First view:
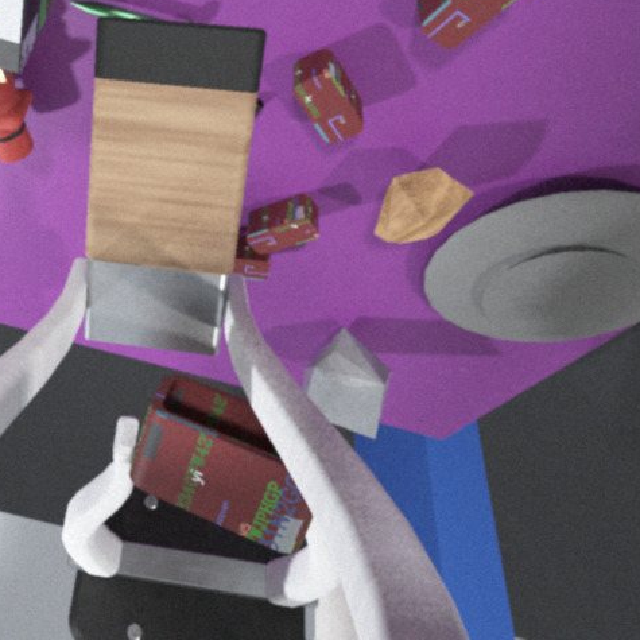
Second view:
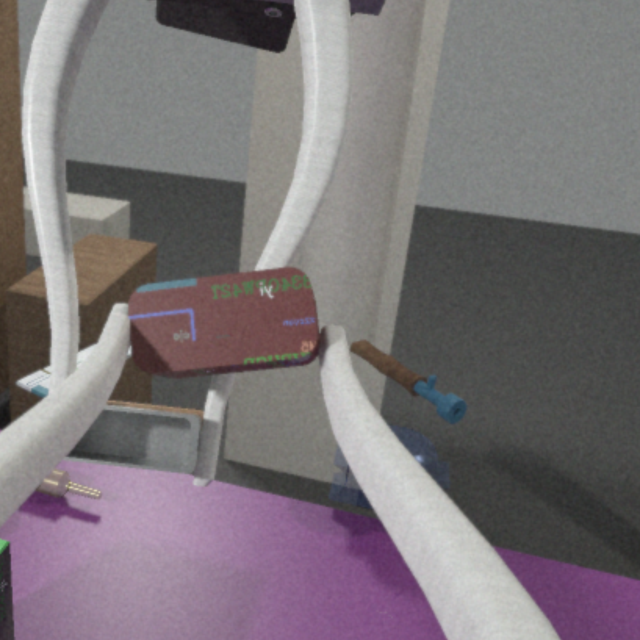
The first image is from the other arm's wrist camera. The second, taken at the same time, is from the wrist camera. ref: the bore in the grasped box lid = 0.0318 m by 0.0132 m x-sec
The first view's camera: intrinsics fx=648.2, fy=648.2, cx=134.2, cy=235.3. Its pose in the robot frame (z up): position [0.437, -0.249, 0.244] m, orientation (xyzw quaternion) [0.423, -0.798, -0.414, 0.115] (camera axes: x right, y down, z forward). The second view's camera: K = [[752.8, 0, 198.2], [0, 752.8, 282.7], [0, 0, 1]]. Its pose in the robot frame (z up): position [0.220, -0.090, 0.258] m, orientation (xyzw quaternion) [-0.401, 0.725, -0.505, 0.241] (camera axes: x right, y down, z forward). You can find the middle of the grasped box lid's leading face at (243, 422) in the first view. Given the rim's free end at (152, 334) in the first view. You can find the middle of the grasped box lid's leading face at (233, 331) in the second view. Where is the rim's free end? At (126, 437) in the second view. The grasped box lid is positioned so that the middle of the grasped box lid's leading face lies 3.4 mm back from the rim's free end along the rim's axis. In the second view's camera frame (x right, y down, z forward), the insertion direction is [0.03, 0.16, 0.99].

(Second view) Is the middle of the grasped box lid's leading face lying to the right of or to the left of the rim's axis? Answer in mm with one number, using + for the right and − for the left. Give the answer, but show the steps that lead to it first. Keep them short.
Leading end at (233, 331), rim at (126, 437)
Gap along the axis ≈ 3.4 mm
Pushed straight on, it lands at (233, 333)
Its miss has a component of 106.9 px to the right
Scale that way ≈ 4.58 px/mm
Offset = 106.9 / 4.58 = 23.3 mm
=> 23.3

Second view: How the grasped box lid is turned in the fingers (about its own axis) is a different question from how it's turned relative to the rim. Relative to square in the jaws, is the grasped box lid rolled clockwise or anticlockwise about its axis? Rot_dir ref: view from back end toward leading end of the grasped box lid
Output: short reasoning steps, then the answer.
Across its leading end, its midline runs from (152, 340) to (318, 322)
Square in the fingers, that would run from (152, 325) to (318, 338)
So it's rolled about 11° anticlockwise
=> anticlockwise

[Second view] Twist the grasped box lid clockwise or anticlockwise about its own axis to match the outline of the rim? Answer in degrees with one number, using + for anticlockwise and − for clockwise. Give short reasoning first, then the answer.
Across its leading end, its midline runs from (152, 340) to (318, 322)
Matched to the rim, that would run from (152, 324) to (318, 338)
So it's rolled about 11° anticlockwise
=> -11

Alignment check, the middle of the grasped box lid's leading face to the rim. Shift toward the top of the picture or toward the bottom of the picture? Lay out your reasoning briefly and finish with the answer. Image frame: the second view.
Leading end at (233, 331), rim at (126, 437)
Gap along the axis ≈ 3.4 mm
Pushed straight on, it lands at (233, 333)
Its miss has a component of 104.3 px toward the top of the picture
Scale that way ≈ 4.63 px/mm
Offset = 104.3 / 4.63 = 22.5 mm
=> down

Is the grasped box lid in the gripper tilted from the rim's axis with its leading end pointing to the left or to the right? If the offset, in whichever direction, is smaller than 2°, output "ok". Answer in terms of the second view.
right

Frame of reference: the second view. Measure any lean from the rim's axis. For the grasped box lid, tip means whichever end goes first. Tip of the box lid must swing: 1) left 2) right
1

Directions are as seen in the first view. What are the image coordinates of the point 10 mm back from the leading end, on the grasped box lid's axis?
(228, 462)

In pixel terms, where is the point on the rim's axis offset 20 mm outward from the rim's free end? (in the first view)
(145, 407)

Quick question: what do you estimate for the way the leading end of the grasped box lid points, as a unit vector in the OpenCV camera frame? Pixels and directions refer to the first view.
[0.25, -0.91, -0.33]

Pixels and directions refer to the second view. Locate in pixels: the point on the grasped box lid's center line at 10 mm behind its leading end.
(226, 325)

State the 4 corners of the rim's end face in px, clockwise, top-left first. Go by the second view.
(59, 401), (200, 416), (194, 474), (51, 458)

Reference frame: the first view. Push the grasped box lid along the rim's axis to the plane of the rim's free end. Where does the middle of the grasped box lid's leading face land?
(245, 407)
